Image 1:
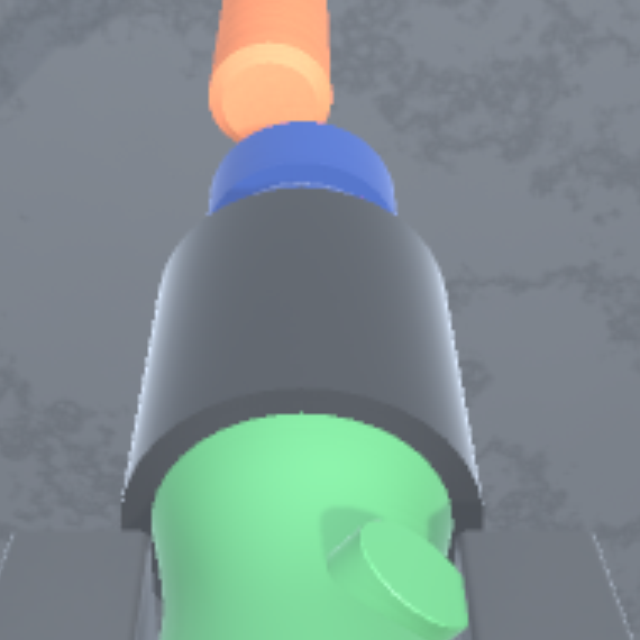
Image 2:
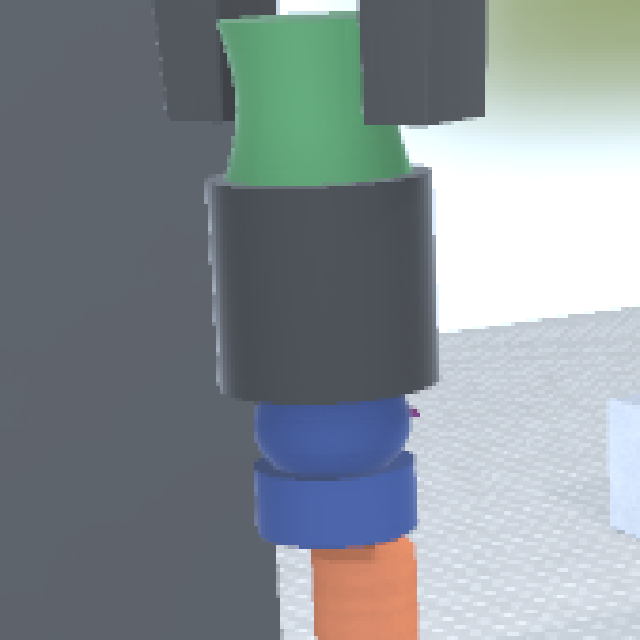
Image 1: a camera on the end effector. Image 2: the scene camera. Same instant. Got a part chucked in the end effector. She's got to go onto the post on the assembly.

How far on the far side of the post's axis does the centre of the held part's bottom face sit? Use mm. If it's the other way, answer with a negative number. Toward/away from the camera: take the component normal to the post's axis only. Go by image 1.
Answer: 9.6

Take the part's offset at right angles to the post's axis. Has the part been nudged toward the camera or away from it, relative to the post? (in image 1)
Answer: Away from it

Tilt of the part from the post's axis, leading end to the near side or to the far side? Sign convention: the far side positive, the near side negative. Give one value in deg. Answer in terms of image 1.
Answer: 0

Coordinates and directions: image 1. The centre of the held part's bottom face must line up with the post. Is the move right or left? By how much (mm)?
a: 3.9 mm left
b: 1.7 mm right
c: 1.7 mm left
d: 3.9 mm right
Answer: a
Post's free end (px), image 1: (269, 105)
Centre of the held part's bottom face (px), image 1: (302, 199)
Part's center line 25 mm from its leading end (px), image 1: (302, 352)
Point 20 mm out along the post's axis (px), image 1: (264, 207)
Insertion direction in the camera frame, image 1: [0.00, -0.43, 0.90]
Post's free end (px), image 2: (362, 536)
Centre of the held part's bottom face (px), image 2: (337, 528)
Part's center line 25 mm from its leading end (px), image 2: (327, 332)
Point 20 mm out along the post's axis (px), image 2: (354, 386)
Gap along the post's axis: 3.9 mm
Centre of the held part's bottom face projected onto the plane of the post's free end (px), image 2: (339, 558)
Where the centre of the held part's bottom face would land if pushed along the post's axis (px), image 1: (302, 180)

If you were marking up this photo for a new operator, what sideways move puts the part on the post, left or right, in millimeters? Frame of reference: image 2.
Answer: Right, 3.1 mm

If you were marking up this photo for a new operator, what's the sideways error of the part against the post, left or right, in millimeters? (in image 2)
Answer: Left, 3.1 mm

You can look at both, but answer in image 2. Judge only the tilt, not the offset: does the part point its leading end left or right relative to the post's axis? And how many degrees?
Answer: 0°
